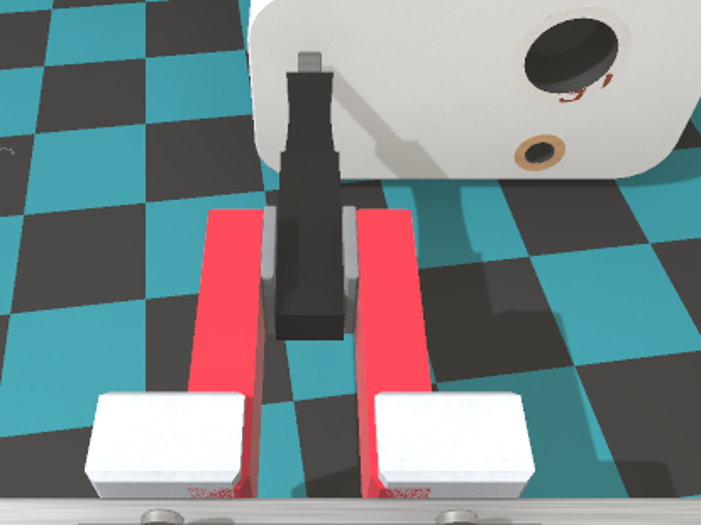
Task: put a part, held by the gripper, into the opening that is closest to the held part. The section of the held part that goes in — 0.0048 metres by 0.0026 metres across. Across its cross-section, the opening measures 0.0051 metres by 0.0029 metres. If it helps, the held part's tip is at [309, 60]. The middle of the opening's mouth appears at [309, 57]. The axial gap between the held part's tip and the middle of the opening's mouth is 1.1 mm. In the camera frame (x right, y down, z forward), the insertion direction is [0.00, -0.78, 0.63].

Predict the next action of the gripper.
It's lined up and straight, so guide it straight in.
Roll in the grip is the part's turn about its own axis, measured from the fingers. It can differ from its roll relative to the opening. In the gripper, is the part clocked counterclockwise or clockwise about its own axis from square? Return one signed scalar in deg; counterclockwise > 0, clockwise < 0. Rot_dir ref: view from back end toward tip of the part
0
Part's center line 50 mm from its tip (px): [309, 243]
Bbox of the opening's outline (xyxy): [297, 51, 321, 63]
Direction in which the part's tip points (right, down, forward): [0.00, -0.78, 0.63]
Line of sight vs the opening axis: 36°
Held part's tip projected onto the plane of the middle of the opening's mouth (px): [309, 57]
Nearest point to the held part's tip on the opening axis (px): [309, 60]
